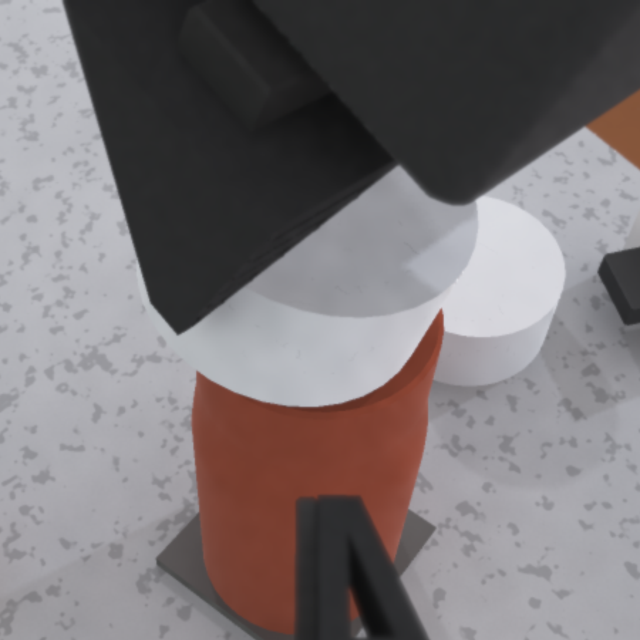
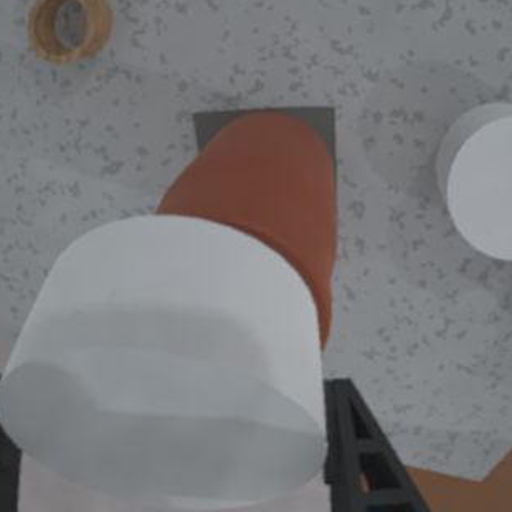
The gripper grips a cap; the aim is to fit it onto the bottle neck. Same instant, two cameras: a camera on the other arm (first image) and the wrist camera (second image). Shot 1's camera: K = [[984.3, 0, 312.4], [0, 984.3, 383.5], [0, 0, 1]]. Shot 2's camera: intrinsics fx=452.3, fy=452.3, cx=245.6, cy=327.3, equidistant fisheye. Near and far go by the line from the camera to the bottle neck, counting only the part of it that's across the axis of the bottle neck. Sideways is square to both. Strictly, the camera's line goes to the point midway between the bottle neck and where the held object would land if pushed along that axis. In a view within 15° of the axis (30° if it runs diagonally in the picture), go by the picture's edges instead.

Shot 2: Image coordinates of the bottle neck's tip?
(216, 320)

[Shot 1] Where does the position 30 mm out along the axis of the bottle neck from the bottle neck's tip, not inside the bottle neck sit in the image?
(329, 197)

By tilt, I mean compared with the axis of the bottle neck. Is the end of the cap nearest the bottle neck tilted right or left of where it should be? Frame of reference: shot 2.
left

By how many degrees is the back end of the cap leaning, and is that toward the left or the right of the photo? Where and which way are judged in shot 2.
10°, toward the right.

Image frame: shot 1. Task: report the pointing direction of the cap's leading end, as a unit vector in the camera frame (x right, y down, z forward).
[-0.26, 0.52, 0.81]

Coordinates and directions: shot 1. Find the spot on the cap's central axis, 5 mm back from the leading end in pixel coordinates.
(290, 263)

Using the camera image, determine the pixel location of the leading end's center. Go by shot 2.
(177, 330)

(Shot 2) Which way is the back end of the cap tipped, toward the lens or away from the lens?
Away from the lens

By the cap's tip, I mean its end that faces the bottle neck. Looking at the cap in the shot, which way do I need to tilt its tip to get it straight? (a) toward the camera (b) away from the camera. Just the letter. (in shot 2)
b

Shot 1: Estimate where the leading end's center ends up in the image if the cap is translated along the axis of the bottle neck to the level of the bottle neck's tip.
(282, 315)

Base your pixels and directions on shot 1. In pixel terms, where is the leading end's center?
(284, 280)

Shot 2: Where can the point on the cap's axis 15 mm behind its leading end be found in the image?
(166, 394)

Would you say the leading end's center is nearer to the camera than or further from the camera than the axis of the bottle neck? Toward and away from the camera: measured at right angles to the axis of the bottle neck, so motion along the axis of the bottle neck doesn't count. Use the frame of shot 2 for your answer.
nearer

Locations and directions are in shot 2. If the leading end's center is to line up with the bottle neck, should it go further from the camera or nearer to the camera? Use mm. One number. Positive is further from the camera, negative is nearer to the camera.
+2.1

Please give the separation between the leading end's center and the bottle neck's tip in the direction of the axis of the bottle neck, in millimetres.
9.9

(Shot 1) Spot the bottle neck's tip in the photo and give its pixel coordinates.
(319, 311)

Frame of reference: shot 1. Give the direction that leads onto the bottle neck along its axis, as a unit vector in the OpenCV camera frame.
[-0.05, 0.58, 0.81]

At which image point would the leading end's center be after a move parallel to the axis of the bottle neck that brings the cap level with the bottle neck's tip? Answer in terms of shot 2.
(190, 301)
